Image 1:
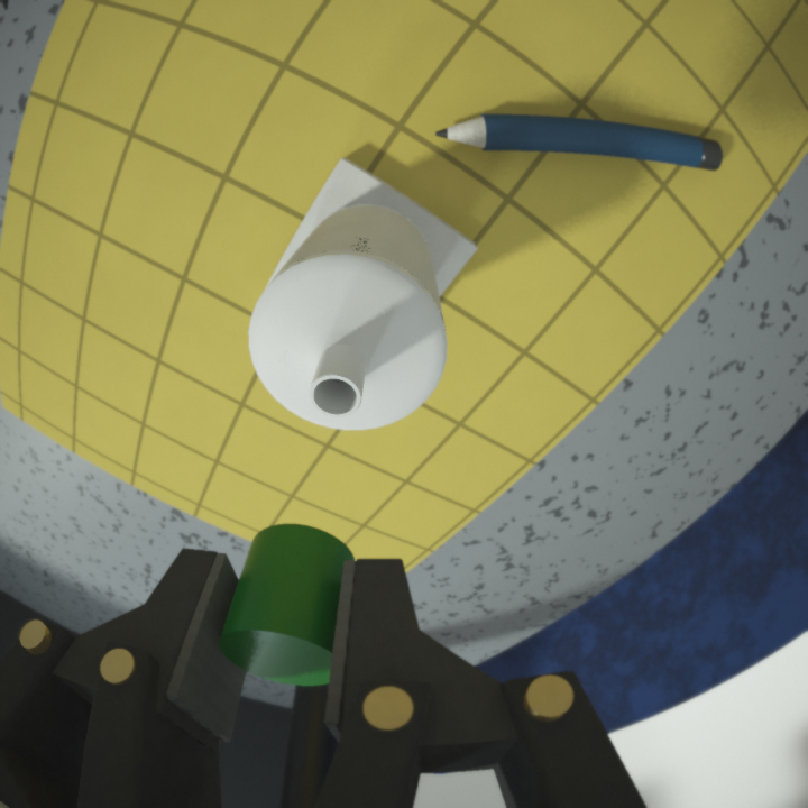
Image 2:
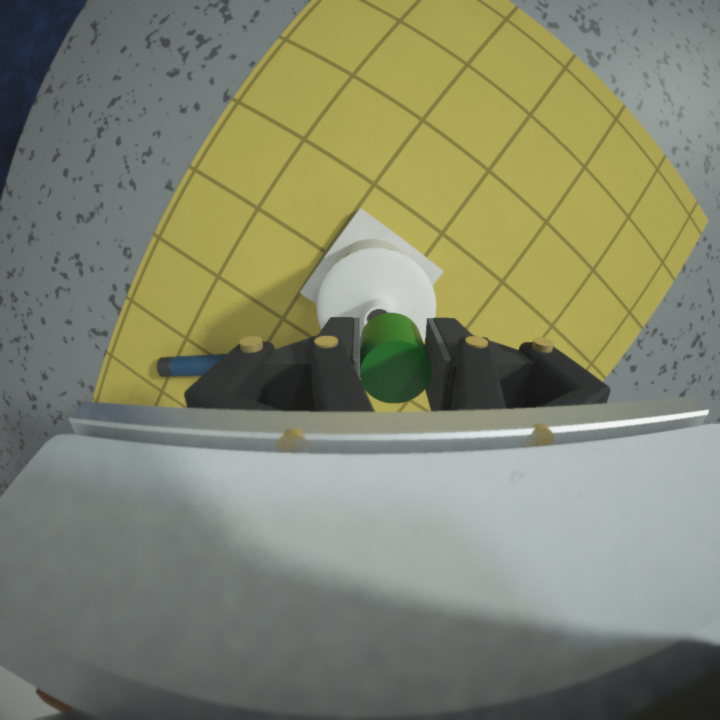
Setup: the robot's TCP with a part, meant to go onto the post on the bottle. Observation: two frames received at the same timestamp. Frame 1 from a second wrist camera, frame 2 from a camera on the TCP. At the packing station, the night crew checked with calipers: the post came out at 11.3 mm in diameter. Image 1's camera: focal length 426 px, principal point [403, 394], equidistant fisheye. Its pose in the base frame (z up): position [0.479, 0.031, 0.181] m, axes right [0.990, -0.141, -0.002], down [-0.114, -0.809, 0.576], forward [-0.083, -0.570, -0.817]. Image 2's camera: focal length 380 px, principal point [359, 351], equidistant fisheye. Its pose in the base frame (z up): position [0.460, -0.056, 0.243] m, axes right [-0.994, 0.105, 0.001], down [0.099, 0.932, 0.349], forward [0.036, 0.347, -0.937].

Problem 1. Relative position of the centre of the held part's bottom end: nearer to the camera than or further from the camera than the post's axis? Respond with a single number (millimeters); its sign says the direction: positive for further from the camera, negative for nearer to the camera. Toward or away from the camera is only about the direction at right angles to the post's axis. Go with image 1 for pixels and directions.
5
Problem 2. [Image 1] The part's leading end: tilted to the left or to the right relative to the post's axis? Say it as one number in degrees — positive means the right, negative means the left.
2
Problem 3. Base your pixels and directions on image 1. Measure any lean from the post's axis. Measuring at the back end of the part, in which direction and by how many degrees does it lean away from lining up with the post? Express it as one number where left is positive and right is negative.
+2°
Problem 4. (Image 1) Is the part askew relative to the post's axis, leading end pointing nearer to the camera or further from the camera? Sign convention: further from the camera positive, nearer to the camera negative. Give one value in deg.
6
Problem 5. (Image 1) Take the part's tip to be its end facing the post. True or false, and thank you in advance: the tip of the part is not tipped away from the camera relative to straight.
False
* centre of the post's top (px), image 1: [335, 397]
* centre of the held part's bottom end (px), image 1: [302, 558]
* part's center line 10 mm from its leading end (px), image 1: [291, 611]
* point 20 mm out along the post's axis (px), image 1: [320, 464]
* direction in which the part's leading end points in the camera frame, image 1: [0.01, -0.49, 0.87]
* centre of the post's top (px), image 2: [378, 321]
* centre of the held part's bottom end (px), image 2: [390, 340]
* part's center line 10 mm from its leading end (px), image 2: [393, 357]
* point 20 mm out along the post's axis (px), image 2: [382, 338]
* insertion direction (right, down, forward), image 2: [0.00, -0.35, 0.94]
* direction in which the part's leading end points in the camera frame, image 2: [0.00, -0.45, 0.90]
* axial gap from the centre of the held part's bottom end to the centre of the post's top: 36 mm
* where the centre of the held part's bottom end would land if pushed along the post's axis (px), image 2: [382, 308]
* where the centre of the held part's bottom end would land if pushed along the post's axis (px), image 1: [332, 415]
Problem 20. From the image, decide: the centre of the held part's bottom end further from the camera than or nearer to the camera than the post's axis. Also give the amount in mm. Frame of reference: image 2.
nearer, 4 mm
